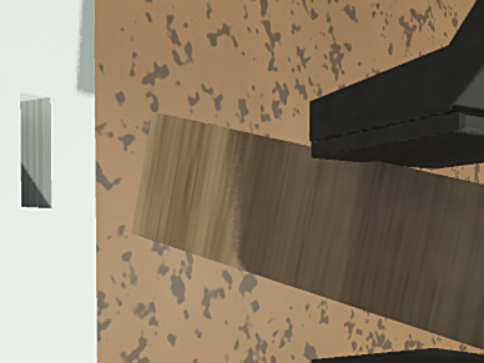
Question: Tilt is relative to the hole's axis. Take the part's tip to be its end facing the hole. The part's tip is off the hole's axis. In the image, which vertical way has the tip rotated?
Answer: Up
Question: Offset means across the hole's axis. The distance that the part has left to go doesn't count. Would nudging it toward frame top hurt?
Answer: No
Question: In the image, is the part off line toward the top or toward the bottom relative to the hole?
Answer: Toward the bottom
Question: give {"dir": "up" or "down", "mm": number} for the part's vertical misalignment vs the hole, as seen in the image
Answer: {"dir": "down", "mm": 6.3}
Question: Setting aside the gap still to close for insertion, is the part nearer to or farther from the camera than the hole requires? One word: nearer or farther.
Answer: farther
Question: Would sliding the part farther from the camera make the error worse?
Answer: Yes
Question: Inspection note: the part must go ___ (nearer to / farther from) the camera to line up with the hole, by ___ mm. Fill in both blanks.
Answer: Nearer to, 0.8 mm
